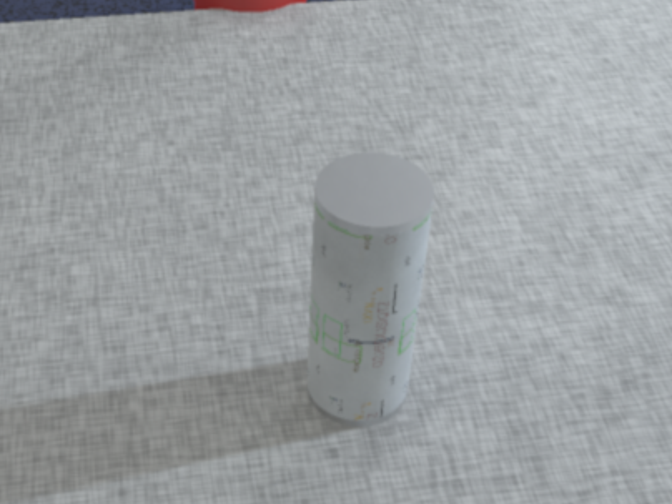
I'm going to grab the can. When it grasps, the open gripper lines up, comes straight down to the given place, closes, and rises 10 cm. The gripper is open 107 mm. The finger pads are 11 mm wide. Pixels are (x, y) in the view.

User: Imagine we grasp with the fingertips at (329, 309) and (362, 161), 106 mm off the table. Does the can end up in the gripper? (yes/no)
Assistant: yes
